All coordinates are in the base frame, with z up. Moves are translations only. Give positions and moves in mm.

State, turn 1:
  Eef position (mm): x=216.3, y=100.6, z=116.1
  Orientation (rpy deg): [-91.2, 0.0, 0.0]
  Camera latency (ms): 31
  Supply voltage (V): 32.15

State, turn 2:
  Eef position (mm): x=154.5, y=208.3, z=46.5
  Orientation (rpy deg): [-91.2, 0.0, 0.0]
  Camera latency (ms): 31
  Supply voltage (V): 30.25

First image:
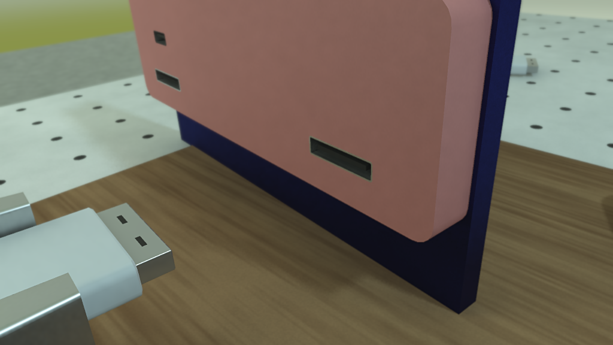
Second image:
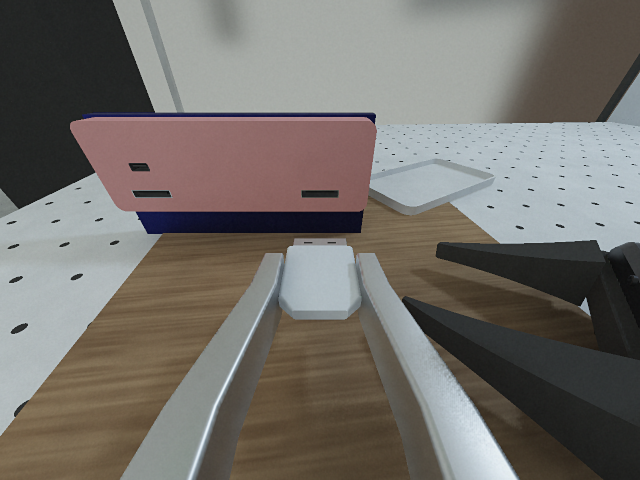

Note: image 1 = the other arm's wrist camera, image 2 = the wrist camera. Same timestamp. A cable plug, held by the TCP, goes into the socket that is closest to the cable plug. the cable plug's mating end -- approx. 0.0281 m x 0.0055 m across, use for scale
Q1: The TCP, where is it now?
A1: x=154.5, y=208.3, z=46.5
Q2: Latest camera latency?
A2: 31 ms
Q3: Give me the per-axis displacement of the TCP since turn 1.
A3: x=-61.8, y=107.7, z=-69.6
